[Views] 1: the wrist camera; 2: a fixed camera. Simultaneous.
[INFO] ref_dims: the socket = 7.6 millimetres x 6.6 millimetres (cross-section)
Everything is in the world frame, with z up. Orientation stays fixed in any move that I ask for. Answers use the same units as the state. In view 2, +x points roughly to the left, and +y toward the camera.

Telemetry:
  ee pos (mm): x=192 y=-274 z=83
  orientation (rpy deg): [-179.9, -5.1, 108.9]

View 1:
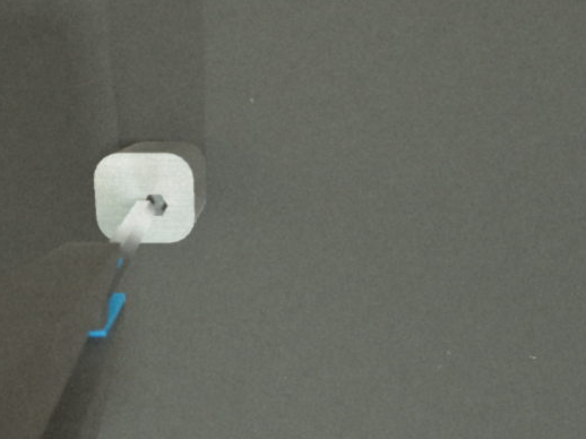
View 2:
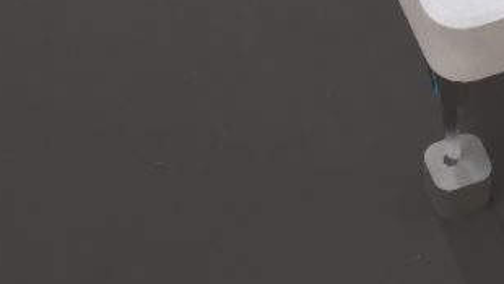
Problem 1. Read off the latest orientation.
[-179.9, -5.1, 108.9]
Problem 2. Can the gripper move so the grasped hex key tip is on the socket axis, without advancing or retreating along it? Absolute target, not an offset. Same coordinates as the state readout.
x=194 y=-273 z=83
